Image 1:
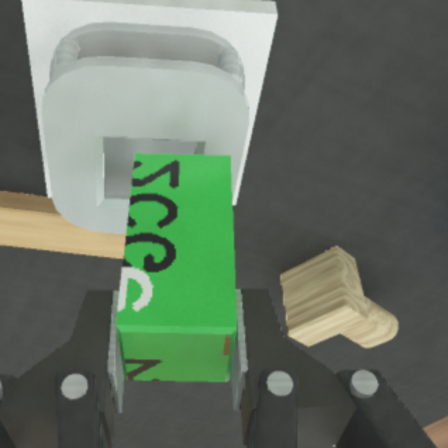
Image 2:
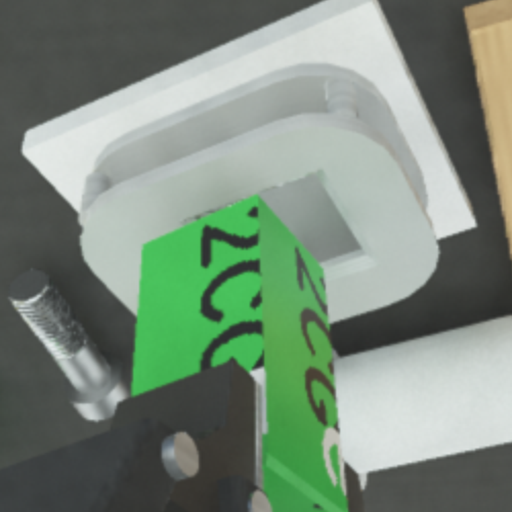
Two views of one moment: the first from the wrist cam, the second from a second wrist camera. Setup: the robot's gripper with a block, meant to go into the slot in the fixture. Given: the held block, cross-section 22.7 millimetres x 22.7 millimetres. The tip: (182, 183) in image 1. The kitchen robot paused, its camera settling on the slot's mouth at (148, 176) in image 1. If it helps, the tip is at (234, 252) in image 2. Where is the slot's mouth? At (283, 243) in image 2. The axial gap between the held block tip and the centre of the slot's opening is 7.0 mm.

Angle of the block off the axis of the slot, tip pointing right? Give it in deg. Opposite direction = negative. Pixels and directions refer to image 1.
2
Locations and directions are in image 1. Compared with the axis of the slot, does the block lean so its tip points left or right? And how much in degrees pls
2° right
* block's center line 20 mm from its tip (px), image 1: (180, 247)
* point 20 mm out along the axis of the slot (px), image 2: (286, 330)
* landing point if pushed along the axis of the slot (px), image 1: (182, 163)
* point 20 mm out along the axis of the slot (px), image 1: (146, 236)
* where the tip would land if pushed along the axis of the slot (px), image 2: (235, 223)
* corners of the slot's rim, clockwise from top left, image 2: (194, 224), (315, 179), (367, 261), (254, 298)
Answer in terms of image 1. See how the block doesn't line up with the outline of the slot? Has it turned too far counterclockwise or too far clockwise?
counterclockwise
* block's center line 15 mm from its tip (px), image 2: (236, 323)
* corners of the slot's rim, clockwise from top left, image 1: (102, 141), (197, 146), (189, 206), (103, 203)
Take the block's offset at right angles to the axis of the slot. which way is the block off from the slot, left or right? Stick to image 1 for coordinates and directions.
right
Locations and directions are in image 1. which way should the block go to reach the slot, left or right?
left
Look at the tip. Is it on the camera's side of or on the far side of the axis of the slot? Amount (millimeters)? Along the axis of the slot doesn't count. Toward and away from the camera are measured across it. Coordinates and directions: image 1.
5 mm to the camera's side
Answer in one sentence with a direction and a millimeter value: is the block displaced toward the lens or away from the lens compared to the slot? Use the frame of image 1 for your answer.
It is displaced 5 mm toward the lens.
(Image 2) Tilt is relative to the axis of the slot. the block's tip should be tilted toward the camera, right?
no
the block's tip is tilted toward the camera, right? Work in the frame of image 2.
yes
